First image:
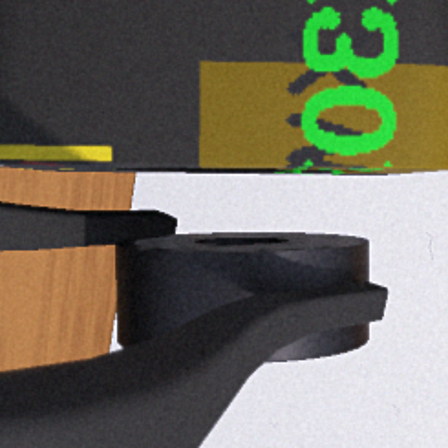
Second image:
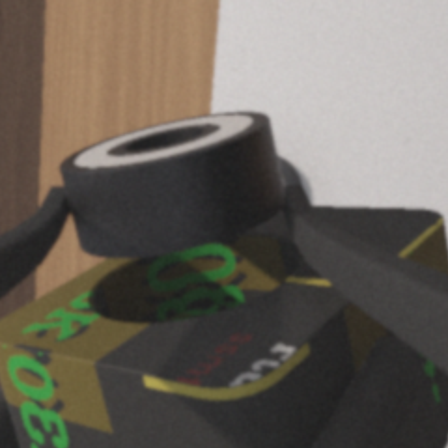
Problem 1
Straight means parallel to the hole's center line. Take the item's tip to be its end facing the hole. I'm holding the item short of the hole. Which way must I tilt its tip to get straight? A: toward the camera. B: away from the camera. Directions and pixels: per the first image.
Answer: B
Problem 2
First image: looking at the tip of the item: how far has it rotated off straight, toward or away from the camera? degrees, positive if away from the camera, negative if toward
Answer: -1.6°
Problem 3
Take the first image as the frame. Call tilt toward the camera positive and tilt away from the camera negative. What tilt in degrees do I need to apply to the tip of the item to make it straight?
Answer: -1.6°
